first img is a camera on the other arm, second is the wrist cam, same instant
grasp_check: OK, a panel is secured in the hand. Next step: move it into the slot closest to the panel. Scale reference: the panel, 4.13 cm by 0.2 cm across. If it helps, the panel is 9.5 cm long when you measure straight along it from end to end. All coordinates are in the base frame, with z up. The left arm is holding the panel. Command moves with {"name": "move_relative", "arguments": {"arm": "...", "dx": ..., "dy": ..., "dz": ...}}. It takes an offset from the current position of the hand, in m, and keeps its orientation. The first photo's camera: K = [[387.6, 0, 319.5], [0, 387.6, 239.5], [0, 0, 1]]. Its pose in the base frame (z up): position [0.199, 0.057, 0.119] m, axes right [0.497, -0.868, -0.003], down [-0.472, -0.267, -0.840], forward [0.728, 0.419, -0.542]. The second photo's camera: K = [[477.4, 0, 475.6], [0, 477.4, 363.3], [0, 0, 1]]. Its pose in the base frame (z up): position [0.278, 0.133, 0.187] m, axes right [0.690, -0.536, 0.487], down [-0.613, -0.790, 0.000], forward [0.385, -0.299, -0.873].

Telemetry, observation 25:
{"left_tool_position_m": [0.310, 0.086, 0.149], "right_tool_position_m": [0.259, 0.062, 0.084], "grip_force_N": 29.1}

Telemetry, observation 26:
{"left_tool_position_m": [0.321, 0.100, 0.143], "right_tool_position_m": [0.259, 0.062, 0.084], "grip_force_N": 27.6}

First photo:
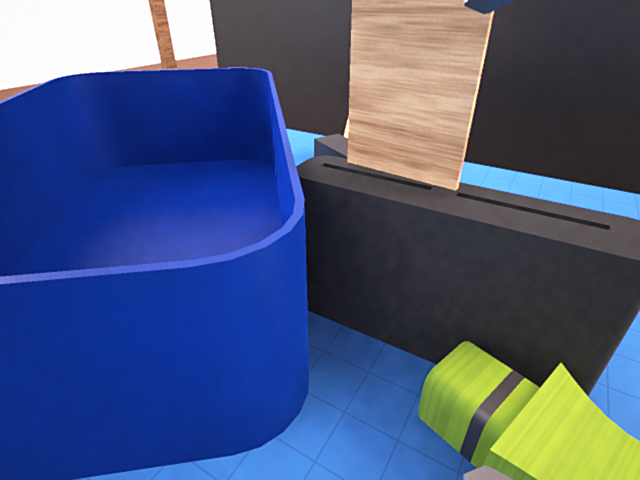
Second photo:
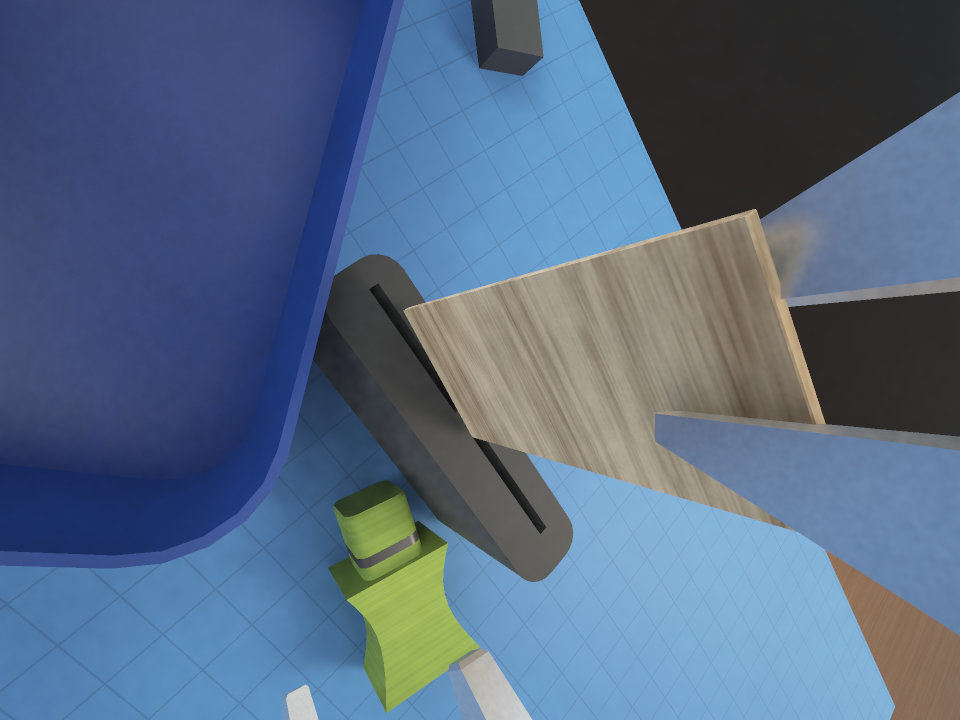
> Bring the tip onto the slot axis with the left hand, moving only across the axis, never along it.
{"name": "move_relative", "arguments": {"arm": "left", "dx": -0.001, "dy": 0.009, "dz": 0.000}}

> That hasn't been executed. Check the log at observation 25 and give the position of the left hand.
[0.310, 0.086, 0.149]

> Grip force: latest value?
27.6 N
